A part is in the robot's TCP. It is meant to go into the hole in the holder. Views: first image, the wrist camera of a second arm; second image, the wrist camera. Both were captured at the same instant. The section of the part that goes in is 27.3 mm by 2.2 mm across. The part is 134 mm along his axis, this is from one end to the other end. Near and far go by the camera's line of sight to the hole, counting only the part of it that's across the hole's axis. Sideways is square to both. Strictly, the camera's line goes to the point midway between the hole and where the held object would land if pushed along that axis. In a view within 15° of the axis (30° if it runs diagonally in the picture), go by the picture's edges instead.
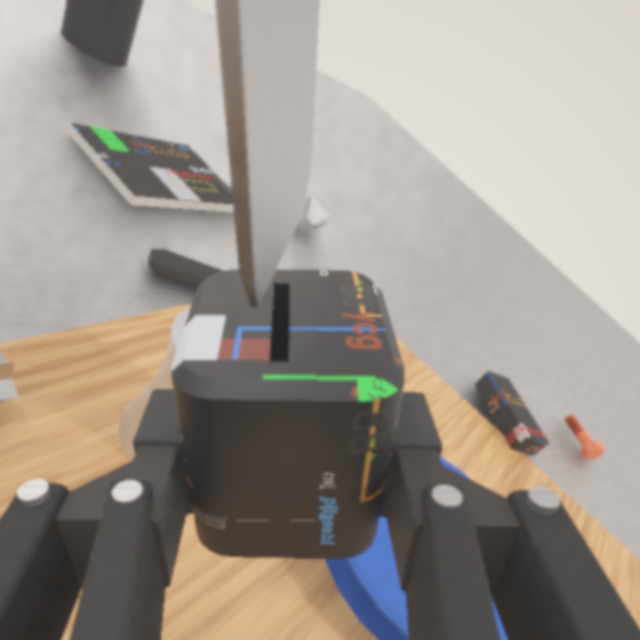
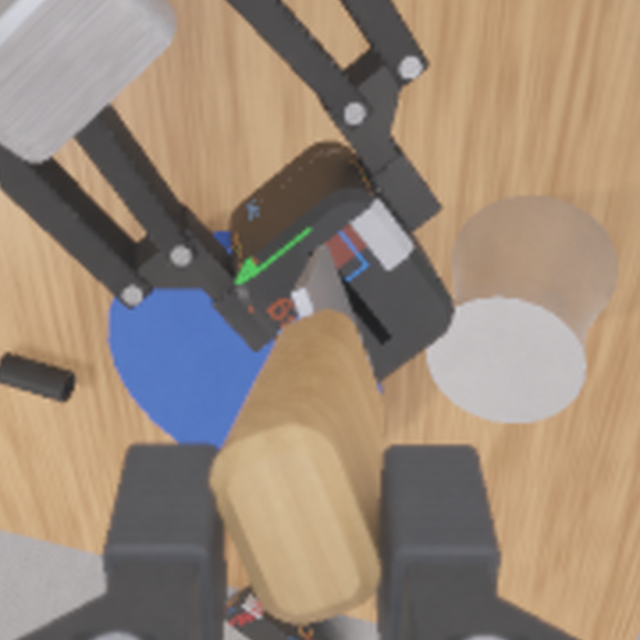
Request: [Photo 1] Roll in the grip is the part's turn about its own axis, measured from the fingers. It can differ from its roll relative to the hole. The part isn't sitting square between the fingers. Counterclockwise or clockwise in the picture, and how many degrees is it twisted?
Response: Counterclockwise, 22°

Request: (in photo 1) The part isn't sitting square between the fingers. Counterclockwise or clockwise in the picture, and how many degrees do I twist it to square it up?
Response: Clockwise, 22°

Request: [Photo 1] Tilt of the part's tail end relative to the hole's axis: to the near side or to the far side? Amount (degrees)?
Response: 17° to the near side

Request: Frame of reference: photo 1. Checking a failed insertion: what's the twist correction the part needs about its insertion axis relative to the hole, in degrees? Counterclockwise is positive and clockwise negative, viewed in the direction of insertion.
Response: 16°

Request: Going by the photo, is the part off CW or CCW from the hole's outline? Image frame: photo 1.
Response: It's off 16° CW.

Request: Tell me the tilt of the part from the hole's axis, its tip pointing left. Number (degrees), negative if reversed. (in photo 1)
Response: 0

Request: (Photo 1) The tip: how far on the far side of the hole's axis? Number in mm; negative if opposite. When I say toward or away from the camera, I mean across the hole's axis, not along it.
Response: -5.2
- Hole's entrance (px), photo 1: (280, 317)
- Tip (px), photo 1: (279, 255)
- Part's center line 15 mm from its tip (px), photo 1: (278, 161)
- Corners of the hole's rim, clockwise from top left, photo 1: (273, 282), (290, 282), (289, 362), (268, 361)
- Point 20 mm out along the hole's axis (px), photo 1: (280, 201)
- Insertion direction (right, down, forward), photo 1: [0.00, 0.78, 0.63]
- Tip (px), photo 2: (346, 303)
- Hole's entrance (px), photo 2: (351, 297)
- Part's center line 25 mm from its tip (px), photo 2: (341, 324)
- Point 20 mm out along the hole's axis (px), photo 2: (364, 333)
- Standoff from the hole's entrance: 13.5 mm
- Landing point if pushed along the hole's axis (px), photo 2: (338, 279)
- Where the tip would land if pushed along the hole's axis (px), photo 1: (279, 332)

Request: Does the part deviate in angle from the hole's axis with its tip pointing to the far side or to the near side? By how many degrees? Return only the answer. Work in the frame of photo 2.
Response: 16° to the far side
